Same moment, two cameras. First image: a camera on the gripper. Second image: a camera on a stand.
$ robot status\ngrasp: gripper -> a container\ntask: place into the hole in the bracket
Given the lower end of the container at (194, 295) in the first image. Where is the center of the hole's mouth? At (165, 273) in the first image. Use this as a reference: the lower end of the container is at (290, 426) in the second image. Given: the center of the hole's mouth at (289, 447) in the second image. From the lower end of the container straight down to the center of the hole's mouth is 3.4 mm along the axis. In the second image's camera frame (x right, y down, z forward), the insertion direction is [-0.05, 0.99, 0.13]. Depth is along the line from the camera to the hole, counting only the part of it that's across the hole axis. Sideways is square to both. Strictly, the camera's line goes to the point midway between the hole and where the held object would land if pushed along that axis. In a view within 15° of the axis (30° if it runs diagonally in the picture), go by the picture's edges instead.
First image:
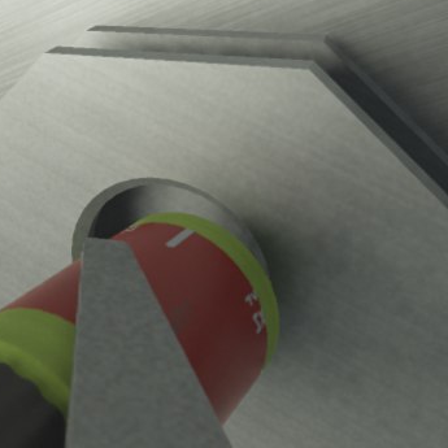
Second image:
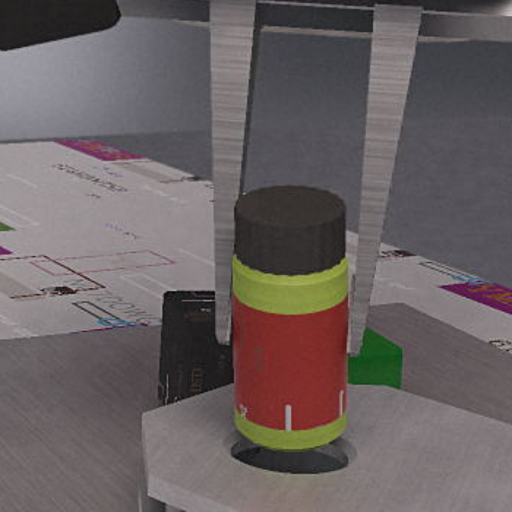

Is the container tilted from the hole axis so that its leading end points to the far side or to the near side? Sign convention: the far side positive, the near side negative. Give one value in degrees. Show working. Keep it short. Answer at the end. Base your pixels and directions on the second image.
If it were straight, the container would be seen about 70° from end-on
It's seen about 59° from end-on
Its back end leans 70 - 59 = 11° to the near side, so its leading end points to the far side
=> 11
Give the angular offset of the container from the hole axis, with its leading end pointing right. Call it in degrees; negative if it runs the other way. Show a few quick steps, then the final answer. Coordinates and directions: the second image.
Leading end at (290, 426)
50 mm back along its center line: (290, 240)
If it were straight, that would be at (303, 228)
The difference has a component of 12.7 px left
At about 4.19 px/mm, that's 12.7 / 4.19 = 3.0 mm
Its back end leans asin(3.0 / 50) = 3° that way, so its leading end points right
=> 3
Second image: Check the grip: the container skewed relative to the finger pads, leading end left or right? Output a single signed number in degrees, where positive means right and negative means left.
3
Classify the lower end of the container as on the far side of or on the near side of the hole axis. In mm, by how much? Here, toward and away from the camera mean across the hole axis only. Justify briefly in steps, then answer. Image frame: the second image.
The second image: leading end at (290, 426), hole at (289, 447)
The first image: leading end at (194, 295), hole at (165, 273)
Let g be the gap along the axis, d the offset away from the second image's camera, and s the offset to the right in the second image
s ≈ -0.1 mm
In the second image it looks 5.2 mm out along the axis: 0.93 g + 0.35 d = 5.2
In the first image it looks 5.3 mm across the axis (right is positive): 0.95 d + 0.31 s = 5.3
Solving: g = 3.5 mm, d = 5.6 mm
=> 5.6 mm to the far side
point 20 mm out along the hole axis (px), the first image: (121, 345)
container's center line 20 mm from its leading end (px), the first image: (129, 355)
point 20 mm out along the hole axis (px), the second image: (295, 368)
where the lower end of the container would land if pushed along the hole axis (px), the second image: (289, 439)
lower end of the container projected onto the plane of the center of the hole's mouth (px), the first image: (199, 284)
